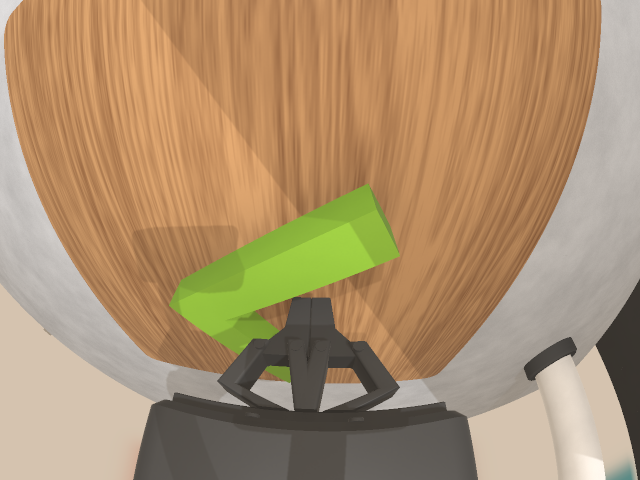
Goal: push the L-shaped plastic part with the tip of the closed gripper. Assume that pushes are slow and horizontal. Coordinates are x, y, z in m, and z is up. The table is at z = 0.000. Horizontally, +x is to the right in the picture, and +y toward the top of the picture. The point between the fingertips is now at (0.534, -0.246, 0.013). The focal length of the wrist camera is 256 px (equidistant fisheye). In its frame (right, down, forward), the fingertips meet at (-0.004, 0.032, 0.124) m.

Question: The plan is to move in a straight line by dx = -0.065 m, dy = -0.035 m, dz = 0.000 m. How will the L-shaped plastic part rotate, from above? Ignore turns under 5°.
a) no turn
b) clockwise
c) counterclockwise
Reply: a

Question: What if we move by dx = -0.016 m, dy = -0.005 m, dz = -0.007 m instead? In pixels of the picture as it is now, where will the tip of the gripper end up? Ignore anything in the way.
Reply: (282, 298)

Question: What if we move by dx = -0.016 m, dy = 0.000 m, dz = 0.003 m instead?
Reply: (280, 308)

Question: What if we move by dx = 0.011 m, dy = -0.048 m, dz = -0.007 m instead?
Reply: (331, 339)

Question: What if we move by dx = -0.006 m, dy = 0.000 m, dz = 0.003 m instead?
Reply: (298, 309)

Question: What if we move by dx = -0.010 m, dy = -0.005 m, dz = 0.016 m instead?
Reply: (289, 337)
